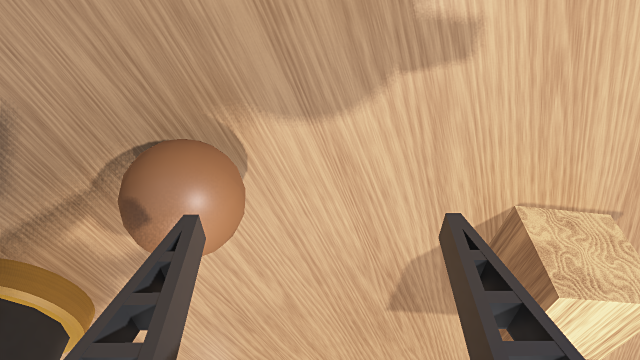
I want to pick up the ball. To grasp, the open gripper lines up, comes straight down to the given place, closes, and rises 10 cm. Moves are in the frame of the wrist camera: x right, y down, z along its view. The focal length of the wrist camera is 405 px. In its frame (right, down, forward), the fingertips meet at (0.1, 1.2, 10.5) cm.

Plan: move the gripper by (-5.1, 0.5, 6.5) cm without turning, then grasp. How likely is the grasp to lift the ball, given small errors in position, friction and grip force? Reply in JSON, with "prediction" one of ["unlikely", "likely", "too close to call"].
{"prediction": "likely"}

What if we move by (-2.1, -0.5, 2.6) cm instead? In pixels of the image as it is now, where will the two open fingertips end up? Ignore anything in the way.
(160, 200) and (351, 199)

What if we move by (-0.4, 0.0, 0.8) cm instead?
(195, 223) and (417, 222)

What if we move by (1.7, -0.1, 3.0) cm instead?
(279, 213) and (465, 212)

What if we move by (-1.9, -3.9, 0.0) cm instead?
(128, 76) and (367, 74)

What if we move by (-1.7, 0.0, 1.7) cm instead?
(162, 220) and (368, 219)

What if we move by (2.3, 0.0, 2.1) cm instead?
(295, 219) and (495, 218)

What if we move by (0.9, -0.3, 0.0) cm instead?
(235, 216) and (474, 215)

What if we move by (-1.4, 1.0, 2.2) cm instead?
(177, 251) and (374, 250)
